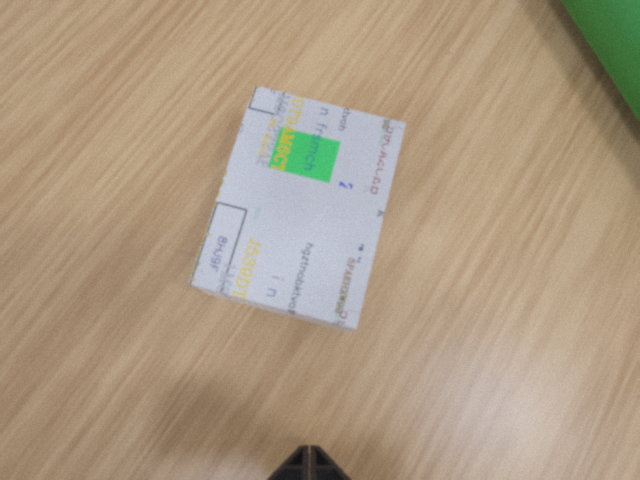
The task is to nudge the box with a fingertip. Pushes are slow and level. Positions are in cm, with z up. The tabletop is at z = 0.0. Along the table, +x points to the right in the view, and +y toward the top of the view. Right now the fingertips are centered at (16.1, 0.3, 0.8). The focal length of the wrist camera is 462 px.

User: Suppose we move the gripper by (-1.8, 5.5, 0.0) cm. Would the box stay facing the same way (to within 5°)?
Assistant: No.
